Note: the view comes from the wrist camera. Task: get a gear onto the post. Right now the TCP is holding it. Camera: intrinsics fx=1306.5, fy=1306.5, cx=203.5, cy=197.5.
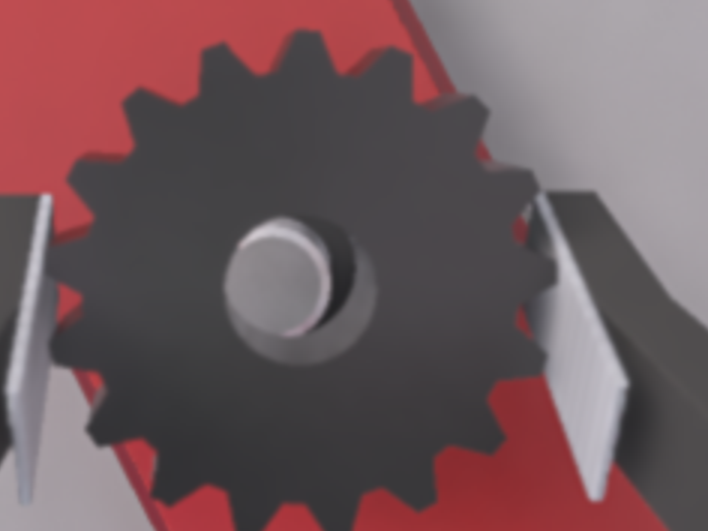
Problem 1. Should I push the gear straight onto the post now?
Not yet. Tilt the gear's back end 6° left and 3° up in the image, pivoting on its leading end. Move the gear 2 mm left and 3 mm down in the image. Then slide it straight on.
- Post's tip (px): (271, 285)
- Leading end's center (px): (289, 268)
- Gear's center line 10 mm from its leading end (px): (296, 283)
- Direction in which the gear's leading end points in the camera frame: [-0.01, -0.09, 1.00]

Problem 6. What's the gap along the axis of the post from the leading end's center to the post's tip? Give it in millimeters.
Hard to tell from nearly end-on: roughly 12 to 28 mm. A side view would settle it.
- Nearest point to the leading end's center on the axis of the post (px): (266, 299)
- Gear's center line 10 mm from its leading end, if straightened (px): (286, 278)
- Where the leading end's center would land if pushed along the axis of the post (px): (292, 257)
